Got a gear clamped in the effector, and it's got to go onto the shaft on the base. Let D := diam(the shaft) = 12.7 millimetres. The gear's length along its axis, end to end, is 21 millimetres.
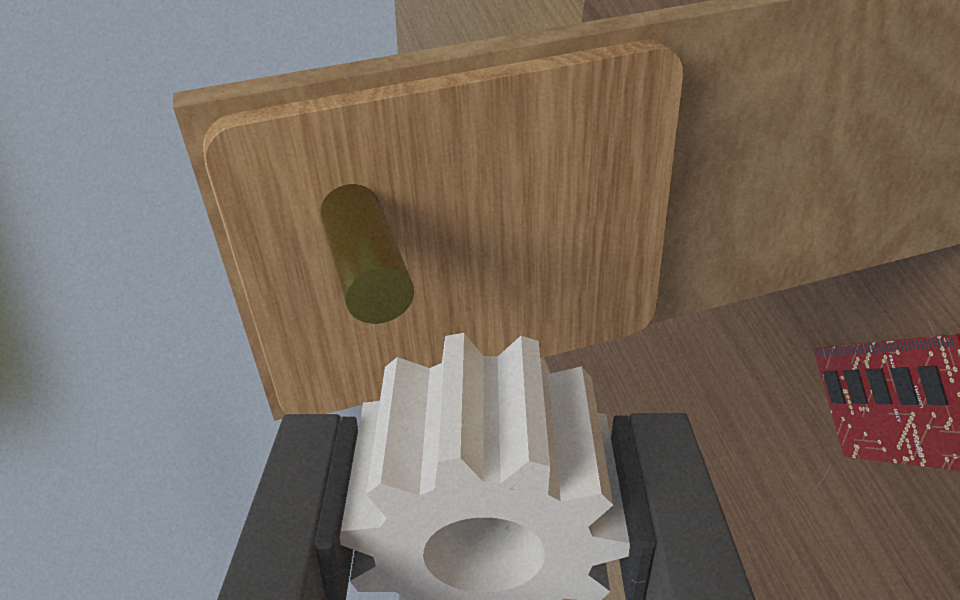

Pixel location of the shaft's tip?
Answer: (380, 296)
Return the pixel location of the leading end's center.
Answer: (483, 427)
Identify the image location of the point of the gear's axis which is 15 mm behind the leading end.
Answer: (483, 516)
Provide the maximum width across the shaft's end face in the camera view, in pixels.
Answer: 70
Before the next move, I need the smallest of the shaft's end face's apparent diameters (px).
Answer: 54
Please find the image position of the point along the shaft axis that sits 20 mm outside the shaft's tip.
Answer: (405, 369)
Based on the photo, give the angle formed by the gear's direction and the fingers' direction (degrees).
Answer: 0
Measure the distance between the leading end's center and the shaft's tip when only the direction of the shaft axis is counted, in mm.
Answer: 43
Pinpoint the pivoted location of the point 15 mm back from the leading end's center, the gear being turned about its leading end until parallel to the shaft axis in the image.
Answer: (520, 514)
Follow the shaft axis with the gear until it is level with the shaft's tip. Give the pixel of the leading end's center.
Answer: (410, 255)
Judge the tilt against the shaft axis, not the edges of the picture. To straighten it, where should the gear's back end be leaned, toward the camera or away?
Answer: It should be leaned away from the camera.
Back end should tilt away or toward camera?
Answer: away
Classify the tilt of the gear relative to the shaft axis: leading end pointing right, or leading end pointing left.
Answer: right
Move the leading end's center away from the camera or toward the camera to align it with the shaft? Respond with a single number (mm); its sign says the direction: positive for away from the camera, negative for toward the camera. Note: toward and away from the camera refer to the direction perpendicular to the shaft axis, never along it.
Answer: 6
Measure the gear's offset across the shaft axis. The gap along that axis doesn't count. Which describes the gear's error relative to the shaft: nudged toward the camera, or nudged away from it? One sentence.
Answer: It's nudged toward the camera.
